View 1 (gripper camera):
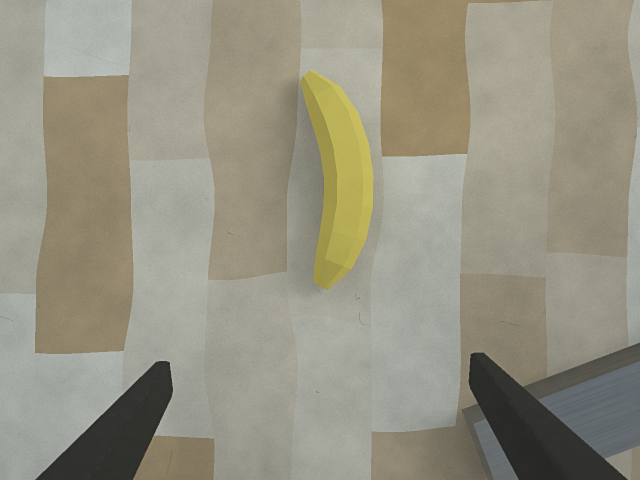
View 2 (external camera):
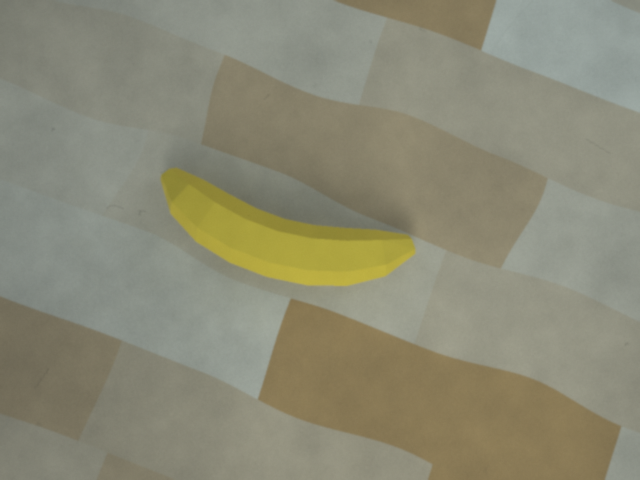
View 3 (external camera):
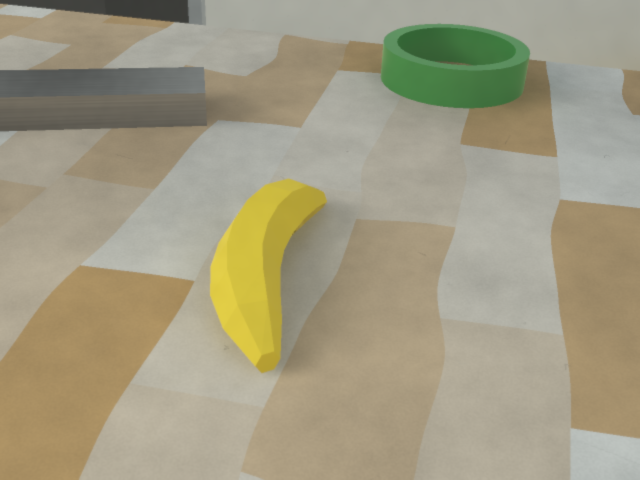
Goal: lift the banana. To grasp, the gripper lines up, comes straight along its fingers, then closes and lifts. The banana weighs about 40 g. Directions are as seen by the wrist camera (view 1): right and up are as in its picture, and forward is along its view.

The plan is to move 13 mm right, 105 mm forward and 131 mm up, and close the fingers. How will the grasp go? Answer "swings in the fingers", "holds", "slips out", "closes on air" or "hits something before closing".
closes on air
